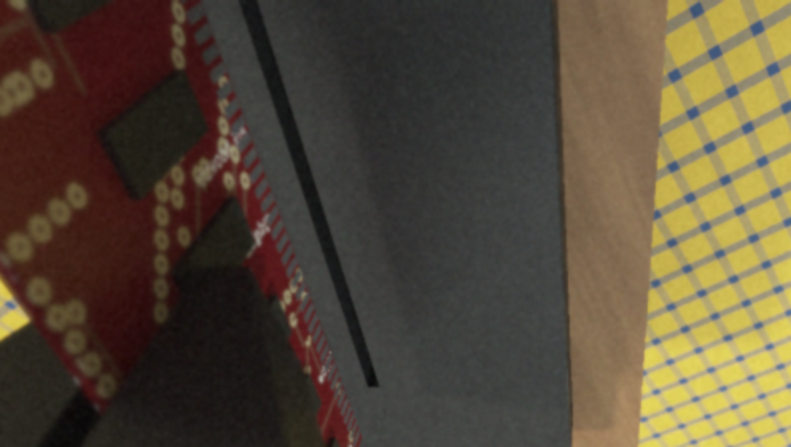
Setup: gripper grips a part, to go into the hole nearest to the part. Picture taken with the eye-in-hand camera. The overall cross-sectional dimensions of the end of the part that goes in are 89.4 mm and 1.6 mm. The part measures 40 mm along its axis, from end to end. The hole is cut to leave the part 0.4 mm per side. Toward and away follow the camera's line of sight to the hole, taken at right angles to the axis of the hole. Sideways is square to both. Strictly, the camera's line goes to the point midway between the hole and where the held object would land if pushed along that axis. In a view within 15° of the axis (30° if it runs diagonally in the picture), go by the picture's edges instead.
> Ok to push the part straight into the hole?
Yes. It's lined up and straight, so slide it straight in.
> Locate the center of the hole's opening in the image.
(303, 170)
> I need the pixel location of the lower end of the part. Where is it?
(275, 216)
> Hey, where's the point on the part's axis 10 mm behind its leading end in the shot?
(247, 258)
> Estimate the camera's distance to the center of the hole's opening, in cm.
11.3 cm
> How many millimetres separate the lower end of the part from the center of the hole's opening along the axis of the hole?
12.8 mm
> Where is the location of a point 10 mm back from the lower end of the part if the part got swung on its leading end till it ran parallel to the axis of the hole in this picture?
(247, 258)
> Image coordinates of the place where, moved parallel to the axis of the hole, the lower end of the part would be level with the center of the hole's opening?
(305, 170)
